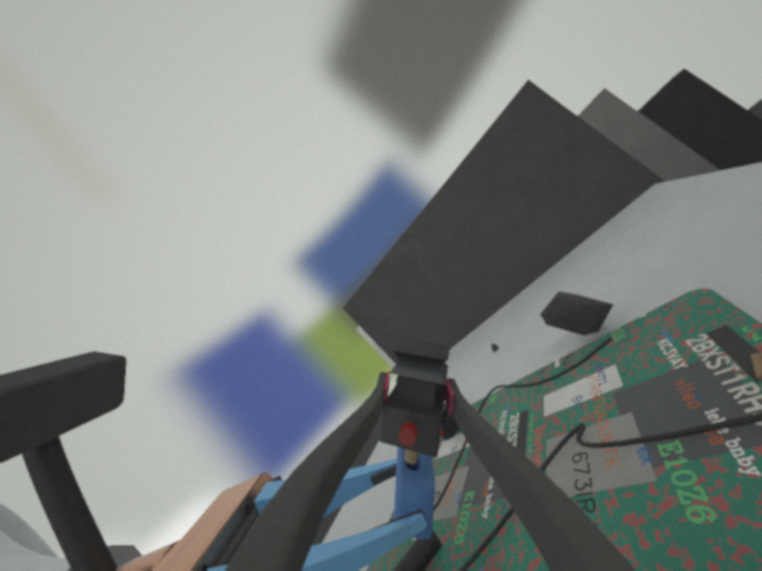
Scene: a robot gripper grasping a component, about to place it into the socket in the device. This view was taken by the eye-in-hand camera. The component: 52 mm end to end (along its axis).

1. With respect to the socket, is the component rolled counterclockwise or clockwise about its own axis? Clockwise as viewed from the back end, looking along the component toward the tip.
clockwise

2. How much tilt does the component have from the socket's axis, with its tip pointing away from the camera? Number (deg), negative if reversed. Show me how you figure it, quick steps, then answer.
Tip at [412, 453]
50 mm back along its center line: [422, 352]
If it were straight, that would be at [418, 352]
The difference has a component of 0.0 px away from the camera
At about 0.57 px/mm, that's 0.0 / 0.57 = 0.0 mm
Its back end leans asin(0.0 / 50) = 0° that way
Answer: 0

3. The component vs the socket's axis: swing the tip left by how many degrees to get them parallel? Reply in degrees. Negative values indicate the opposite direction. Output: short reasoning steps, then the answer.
Tip at [412, 453]
50 mm back along its center line: [422, 352]
If it were straight, that would be at [418, 352]
The difference has a component of 3.5 px right
At about 2.09 px/mm, that's 3.5 / 2.09 = 1.7 mm
Its back end leans asin(1.7 / 50) = 2° that way, so its tip points left
Answer: -2

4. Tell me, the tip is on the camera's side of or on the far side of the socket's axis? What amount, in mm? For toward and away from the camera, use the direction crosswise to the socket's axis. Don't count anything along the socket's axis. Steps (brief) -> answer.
Tip at [412, 453], socket at [412, 458]
Gap along the axis ≈ 5.0 mm
Pushed straight in, it lands at [412, 463]
Its miss has a component of 5.2 px towards the camera
Scale that way ≈ 1.38 px/mm
Offset = 5.2 / 1.38 = 3.8 mm
Answer: camera's side, 3.8 mm

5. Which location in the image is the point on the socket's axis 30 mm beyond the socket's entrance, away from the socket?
[416, 399]

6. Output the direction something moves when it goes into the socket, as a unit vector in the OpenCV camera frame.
[-0.06, 1.00, 0.02]

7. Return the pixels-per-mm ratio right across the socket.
2.0
